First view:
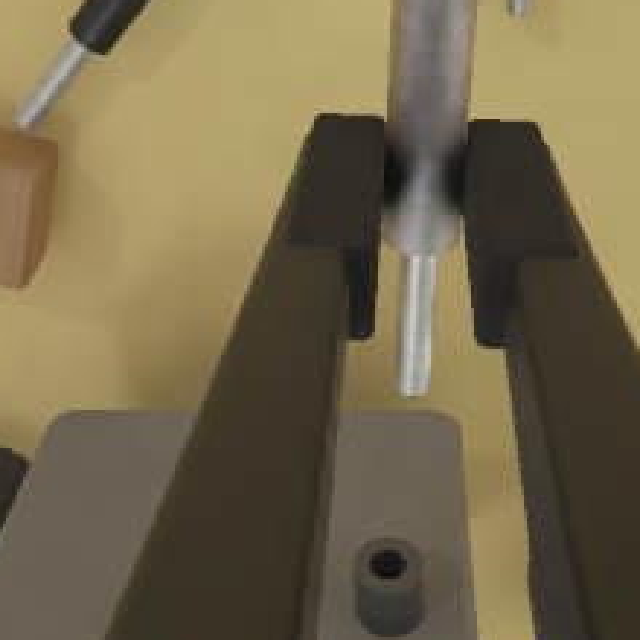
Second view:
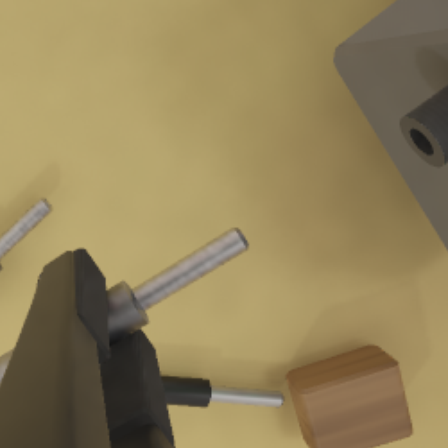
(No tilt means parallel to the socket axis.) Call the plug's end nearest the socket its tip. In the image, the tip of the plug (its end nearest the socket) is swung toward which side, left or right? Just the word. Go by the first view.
left
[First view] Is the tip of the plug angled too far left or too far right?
Too far left
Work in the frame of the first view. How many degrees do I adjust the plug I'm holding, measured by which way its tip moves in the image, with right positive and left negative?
4°
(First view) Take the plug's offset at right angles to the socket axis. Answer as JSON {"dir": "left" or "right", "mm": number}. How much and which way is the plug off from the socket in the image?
{"dir": "right", "mm": 3}
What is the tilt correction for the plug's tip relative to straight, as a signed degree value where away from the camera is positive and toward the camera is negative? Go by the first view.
+4°
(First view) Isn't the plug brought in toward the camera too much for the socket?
No
